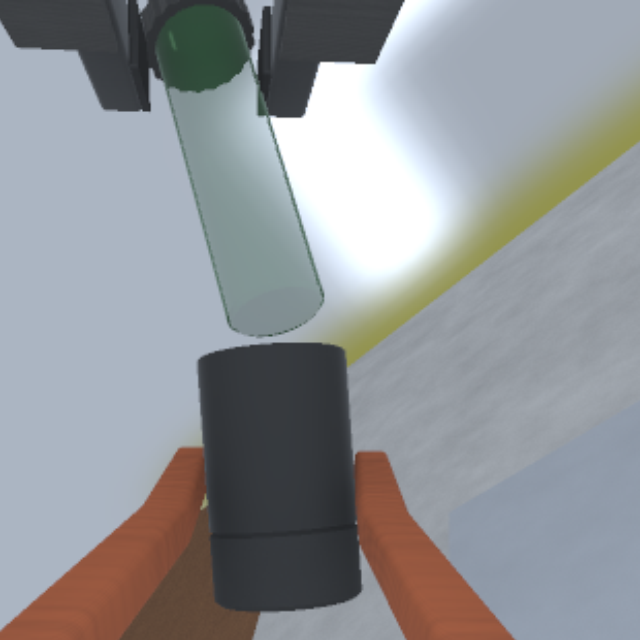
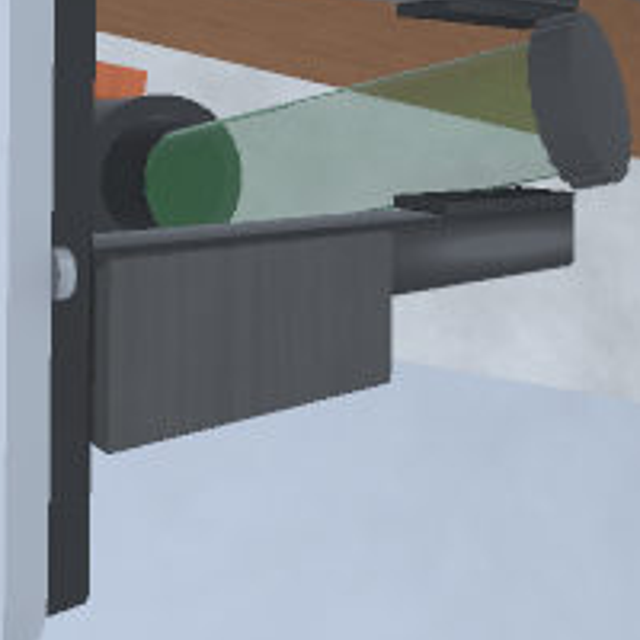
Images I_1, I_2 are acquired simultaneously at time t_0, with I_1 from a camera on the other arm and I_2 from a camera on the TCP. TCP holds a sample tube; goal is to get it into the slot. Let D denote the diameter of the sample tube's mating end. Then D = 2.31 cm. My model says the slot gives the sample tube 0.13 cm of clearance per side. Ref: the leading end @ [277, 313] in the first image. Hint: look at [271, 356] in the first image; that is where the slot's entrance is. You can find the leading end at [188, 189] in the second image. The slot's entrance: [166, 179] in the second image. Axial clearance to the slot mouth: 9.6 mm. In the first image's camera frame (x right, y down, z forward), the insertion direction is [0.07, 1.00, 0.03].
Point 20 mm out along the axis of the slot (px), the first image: [265, 269]
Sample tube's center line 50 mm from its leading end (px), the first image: [226, 137]
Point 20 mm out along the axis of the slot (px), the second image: [222, 178]
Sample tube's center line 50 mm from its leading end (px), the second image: [412, 138]
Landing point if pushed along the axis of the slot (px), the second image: [162, 188]
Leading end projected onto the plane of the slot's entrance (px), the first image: [280, 355]

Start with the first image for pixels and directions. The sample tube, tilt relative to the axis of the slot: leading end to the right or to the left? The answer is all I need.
Right

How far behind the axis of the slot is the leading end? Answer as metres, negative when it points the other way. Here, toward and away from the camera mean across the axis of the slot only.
-0.0006

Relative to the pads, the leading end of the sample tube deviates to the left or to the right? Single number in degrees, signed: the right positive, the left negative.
13

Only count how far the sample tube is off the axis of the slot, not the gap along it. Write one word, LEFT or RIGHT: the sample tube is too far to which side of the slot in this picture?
RIGHT

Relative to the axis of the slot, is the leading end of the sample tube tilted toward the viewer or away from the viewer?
Toward

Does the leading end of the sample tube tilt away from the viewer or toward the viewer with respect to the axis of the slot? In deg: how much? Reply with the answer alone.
Toward, 17 deg

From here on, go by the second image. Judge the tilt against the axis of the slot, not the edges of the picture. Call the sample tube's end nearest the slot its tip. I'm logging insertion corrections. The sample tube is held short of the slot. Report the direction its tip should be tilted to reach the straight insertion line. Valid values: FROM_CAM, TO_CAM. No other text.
FROM_CAM

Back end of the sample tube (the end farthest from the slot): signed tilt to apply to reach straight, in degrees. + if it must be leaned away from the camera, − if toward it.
-17°
